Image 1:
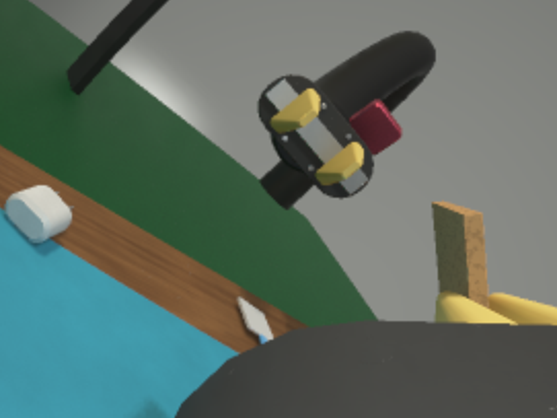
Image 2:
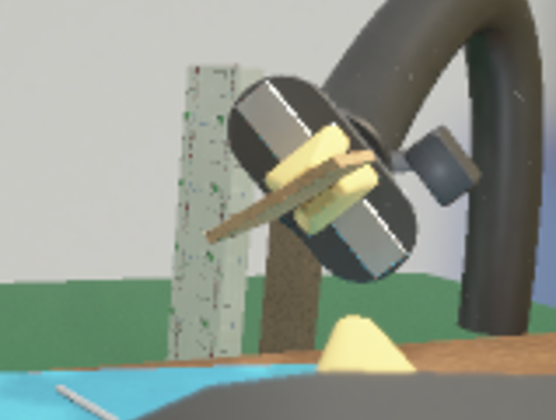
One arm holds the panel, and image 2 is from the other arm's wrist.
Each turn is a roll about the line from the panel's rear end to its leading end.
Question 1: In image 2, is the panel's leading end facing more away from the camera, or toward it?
Toward
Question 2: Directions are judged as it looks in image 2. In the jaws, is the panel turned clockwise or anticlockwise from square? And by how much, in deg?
8 deg clockwise
